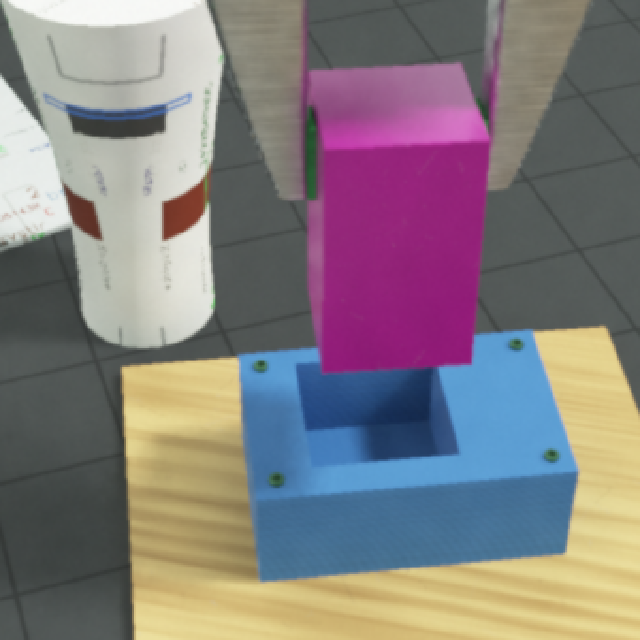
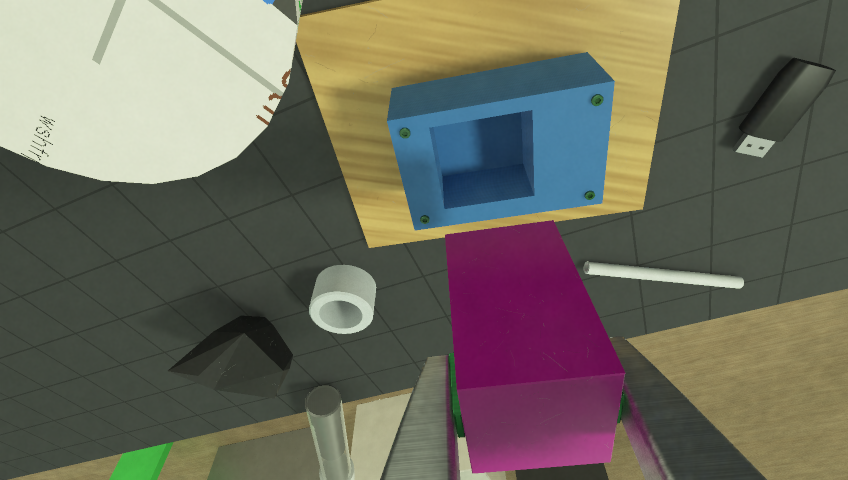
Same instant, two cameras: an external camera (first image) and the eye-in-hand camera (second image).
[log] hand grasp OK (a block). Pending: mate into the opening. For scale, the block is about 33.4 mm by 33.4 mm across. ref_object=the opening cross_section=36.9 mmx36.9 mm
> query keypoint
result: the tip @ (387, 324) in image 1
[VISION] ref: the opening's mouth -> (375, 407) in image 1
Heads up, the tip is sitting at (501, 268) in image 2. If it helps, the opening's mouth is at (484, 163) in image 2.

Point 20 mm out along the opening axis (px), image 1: (376, 350)
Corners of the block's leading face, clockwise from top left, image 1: (307, 286), (447, 279), (472, 365), (321, 374)
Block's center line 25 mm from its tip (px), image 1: (390, 233)
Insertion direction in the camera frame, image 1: [0.02, 0.74, 0.67]
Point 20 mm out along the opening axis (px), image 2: (491, 193)
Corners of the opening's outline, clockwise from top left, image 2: (429, 127), (532, 109), (534, 195), (444, 209)
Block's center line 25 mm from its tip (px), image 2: (514, 323)
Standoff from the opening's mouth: 42.3 mm
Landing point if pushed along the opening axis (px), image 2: (486, 196)
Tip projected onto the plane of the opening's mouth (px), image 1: (382, 451)
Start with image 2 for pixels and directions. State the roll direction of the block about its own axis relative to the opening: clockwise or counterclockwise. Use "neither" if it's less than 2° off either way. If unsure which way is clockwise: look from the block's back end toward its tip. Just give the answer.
neither
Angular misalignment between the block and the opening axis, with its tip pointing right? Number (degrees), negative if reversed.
-1
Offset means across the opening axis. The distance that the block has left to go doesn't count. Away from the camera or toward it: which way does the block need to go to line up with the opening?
toward
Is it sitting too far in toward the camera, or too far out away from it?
Too far out away from it
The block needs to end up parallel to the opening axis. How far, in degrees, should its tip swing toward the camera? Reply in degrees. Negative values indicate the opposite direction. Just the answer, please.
+5
